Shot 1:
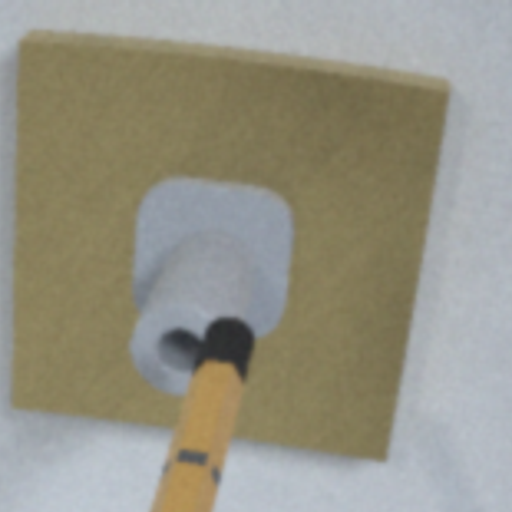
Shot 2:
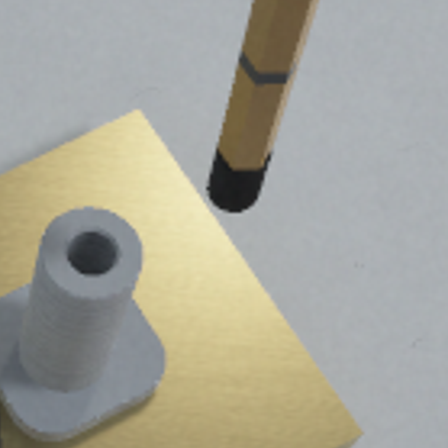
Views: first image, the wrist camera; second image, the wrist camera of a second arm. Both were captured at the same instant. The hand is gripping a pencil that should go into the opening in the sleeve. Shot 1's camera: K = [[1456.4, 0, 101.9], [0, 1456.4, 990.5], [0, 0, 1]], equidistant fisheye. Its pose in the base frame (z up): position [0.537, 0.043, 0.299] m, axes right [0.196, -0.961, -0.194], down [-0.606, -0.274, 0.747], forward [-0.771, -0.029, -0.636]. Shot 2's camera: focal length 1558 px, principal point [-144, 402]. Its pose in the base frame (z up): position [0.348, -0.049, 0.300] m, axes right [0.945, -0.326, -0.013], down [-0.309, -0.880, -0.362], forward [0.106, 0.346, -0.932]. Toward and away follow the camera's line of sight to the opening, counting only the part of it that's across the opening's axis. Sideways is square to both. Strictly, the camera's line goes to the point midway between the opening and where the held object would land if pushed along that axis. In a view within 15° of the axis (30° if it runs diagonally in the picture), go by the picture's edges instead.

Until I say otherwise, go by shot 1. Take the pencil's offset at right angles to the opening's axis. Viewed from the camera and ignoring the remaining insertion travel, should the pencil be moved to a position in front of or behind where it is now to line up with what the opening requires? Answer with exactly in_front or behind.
behind
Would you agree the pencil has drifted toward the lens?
Yes
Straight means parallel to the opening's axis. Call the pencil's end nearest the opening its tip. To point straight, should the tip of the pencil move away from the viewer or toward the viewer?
away
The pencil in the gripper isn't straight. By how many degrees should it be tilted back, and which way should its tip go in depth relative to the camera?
5.8°, tip away from the camera
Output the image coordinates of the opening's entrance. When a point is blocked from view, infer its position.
[180, 352]
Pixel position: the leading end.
[230, 335]
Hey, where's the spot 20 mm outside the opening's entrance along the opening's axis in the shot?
[162, 399]
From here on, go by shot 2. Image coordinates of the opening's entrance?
[91, 252]
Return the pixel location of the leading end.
[232, 192]
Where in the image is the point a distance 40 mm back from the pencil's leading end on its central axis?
[269, 58]
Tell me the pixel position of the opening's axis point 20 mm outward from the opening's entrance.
[107, 195]
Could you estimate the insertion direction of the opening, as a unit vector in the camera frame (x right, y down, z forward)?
[0.01, 0.36, 0.93]
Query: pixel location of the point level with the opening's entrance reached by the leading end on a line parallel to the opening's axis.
[202, 262]
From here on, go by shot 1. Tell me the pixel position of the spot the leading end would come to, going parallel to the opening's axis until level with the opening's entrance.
[248, 281]
